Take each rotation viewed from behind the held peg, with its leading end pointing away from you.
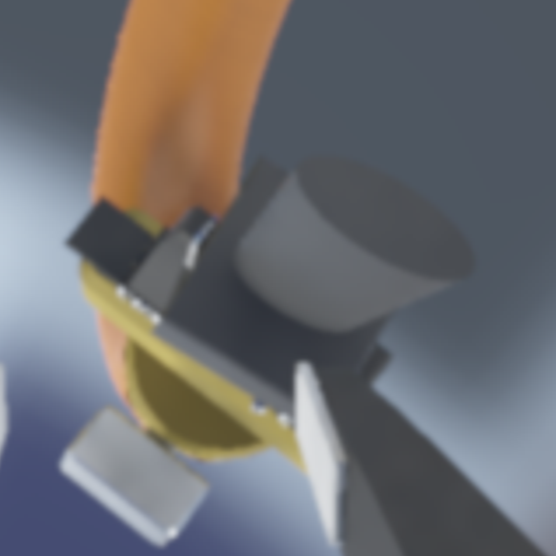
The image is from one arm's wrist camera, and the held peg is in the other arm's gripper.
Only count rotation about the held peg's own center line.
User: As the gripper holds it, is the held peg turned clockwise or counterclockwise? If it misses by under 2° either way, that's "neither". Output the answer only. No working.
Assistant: clockwise
